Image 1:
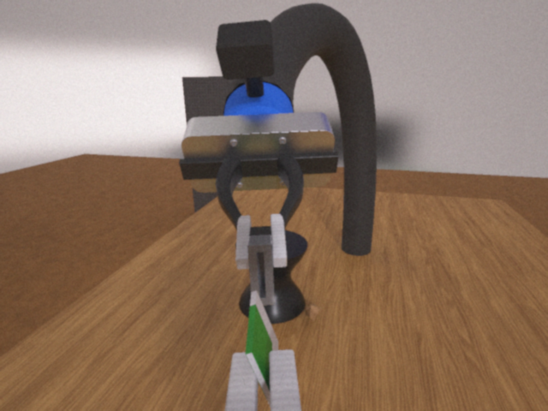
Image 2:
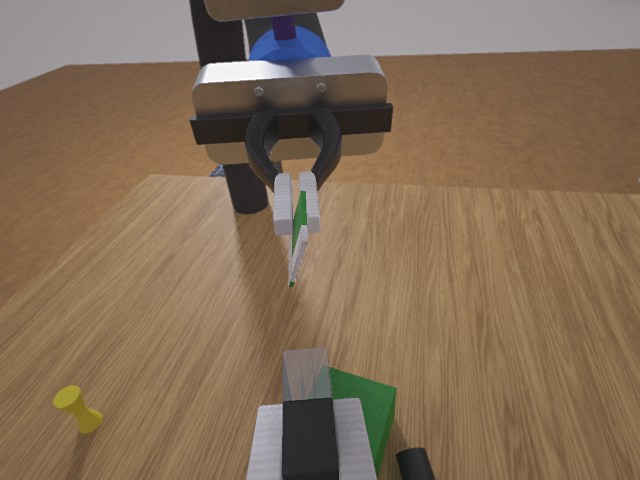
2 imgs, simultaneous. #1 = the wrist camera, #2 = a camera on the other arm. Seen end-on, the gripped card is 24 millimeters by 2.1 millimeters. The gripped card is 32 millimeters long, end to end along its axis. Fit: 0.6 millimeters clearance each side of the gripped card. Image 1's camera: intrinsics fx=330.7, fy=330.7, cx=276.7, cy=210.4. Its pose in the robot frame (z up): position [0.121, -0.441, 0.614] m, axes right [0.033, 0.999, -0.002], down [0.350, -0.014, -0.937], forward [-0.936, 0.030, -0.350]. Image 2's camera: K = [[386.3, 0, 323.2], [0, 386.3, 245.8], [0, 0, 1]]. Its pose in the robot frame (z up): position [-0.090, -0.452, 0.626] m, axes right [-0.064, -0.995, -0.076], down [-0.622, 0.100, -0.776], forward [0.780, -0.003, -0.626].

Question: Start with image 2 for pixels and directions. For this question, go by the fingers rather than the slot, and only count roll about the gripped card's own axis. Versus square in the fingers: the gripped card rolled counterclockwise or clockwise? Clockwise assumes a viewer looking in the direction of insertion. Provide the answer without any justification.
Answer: Counterclockwise
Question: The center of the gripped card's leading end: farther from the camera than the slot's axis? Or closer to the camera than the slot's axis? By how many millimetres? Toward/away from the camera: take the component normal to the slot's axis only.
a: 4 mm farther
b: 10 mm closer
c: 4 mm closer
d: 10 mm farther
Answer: c
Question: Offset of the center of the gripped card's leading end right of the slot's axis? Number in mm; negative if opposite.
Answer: -2
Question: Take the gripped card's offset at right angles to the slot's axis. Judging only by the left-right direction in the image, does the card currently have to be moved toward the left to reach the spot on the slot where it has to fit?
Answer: No
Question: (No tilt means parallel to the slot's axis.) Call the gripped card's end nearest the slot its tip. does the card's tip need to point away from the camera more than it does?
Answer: yes
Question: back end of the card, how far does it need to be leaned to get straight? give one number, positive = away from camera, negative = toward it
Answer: -3°
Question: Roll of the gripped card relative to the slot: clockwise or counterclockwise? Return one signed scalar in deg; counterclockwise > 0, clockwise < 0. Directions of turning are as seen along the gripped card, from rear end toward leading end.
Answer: 17
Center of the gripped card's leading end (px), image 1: x=265, y=317
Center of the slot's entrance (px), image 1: x=261, y=275
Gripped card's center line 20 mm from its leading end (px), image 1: x=264, y=355
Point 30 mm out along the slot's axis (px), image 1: x=260, y=307
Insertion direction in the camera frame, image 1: [-0.03, -0.26, 0.97]
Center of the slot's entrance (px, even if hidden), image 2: x=308, y=378
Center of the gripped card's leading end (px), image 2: x=297, y=265
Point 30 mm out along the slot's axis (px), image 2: x=305, y=298
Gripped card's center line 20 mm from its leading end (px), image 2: x=297, y=231
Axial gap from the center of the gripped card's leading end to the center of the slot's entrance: 43 mm
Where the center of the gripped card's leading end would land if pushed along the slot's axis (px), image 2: x=300, y=373
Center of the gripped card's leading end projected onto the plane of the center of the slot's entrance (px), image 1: x=265, y=268
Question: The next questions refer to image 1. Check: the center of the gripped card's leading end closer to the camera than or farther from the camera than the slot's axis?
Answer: Closer
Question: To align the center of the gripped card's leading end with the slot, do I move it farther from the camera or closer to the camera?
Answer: Farther
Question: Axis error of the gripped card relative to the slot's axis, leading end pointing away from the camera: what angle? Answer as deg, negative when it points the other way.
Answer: -3
